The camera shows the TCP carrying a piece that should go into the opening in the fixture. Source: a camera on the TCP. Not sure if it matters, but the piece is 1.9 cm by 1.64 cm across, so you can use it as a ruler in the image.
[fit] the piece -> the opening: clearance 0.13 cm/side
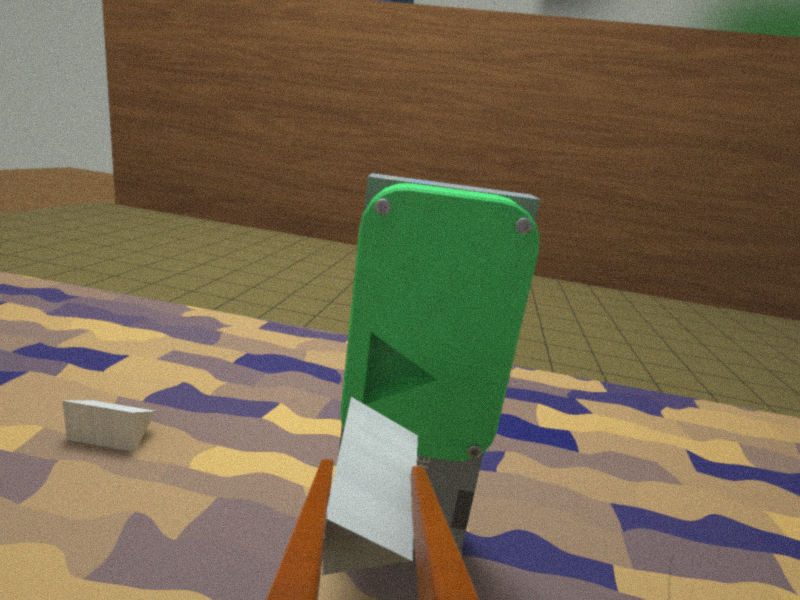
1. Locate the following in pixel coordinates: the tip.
[371, 429]
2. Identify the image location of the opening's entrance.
[389, 373]
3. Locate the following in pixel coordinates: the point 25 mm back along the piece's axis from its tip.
[356, 528]
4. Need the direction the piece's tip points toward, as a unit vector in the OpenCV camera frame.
[0.08, -0.54, 0.84]
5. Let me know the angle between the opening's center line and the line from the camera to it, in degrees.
27°
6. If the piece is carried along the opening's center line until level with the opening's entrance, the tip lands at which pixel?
[380, 380]
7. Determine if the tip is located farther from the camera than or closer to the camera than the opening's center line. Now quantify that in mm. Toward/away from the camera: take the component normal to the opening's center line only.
Farther, 2.8 mm
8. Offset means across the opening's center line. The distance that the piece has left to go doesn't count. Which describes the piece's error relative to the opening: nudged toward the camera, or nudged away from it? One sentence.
It's nudged away from the camera.
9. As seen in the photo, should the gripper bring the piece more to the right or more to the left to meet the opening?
It should bring it more to the right.
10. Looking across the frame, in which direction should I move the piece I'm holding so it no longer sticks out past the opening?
To the right.
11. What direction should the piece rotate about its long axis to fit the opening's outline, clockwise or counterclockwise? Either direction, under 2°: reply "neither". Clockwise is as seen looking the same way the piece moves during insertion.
neither
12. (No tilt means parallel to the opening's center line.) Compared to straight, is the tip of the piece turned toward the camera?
Yes
